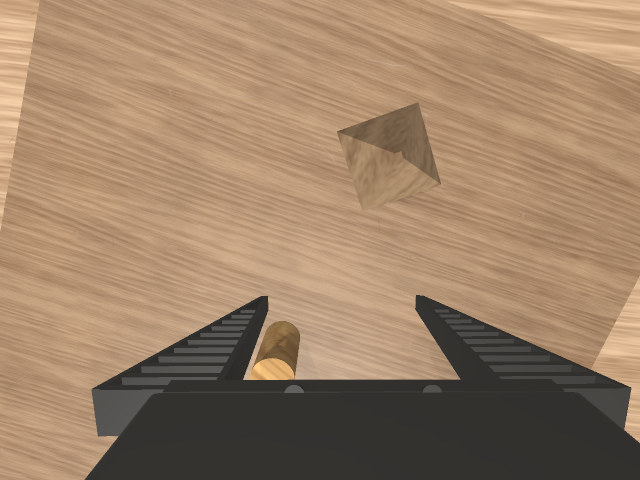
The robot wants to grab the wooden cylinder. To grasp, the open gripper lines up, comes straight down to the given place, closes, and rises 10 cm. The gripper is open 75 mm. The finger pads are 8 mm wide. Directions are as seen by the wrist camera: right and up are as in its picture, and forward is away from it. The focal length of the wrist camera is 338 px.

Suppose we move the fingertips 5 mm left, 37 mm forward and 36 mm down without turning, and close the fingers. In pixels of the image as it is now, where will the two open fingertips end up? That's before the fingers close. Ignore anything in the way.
(269, 349) and (390, 348)

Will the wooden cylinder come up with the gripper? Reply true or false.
false

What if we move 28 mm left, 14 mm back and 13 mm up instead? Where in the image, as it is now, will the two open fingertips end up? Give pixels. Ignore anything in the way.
(203, 280) and (363, 279)

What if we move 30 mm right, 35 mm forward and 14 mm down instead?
(325, 314) and (448, 314)
